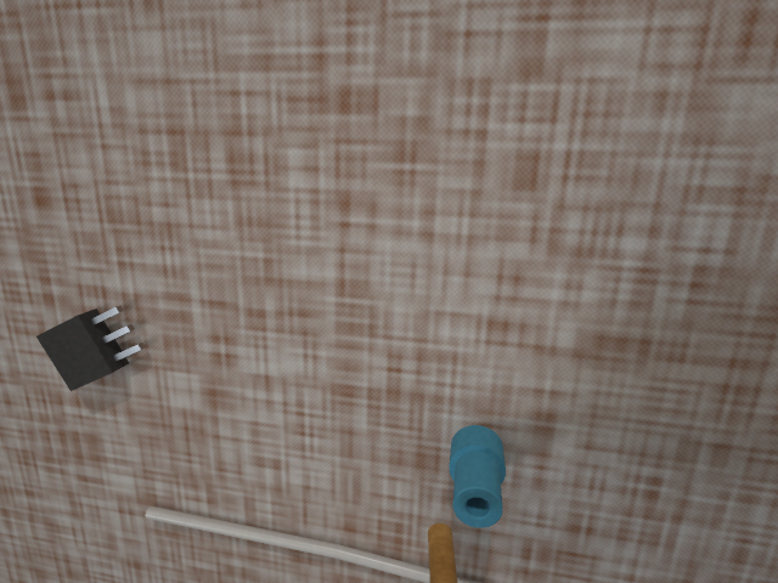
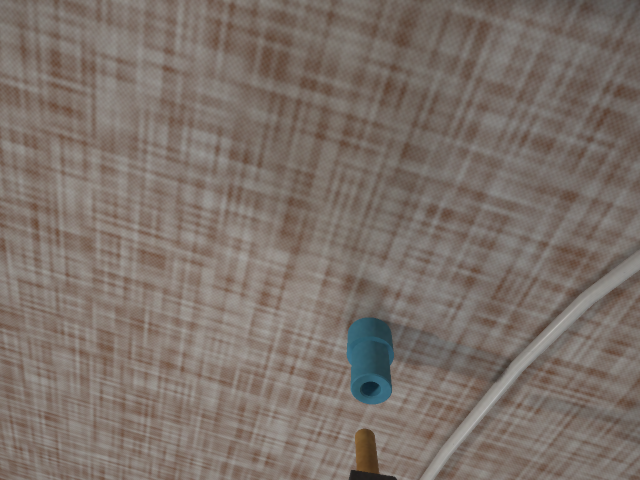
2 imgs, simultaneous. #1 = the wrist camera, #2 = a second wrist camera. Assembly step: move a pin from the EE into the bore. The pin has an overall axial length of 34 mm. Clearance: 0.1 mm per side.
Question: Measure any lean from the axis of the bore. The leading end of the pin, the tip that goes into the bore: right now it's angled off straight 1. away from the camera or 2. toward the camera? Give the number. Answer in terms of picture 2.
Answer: 1
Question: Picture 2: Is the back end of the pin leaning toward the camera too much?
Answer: Yes
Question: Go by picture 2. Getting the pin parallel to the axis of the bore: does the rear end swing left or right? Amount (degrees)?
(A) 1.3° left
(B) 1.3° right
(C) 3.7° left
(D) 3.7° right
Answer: C
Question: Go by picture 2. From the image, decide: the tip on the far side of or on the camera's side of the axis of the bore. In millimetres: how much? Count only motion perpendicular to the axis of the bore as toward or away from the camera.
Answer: Far side, 10.0 mm
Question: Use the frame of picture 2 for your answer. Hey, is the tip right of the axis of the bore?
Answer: No
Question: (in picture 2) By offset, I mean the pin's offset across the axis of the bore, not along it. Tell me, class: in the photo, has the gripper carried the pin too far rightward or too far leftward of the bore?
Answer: It has carried it too far leftward.
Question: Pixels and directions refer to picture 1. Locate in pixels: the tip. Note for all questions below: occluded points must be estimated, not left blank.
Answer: [439, 532]
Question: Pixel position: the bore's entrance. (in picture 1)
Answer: [477, 508]
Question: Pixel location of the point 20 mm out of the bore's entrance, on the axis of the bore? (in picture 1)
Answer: [478, 566]
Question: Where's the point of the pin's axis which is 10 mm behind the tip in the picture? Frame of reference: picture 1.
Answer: [442, 564]
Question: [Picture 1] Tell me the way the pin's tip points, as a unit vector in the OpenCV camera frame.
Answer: [0.05, -0.29, 0.96]
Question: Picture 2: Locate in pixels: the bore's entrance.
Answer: [371, 390]
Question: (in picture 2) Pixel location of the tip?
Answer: [364, 436]
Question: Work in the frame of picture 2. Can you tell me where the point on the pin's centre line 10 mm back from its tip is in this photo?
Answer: [367, 463]
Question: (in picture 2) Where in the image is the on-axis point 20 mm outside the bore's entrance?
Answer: [372, 442]
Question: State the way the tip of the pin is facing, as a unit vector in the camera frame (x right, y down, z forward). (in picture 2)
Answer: [0.05, -0.29, 0.96]
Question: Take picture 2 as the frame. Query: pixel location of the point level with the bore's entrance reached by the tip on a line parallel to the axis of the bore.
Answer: [364, 410]
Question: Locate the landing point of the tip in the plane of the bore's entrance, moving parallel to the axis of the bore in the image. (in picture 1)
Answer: [442, 505]
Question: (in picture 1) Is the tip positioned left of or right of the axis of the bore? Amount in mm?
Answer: Left, 10.3 mm
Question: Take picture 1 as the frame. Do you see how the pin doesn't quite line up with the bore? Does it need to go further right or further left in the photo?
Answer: It needs to go further right.
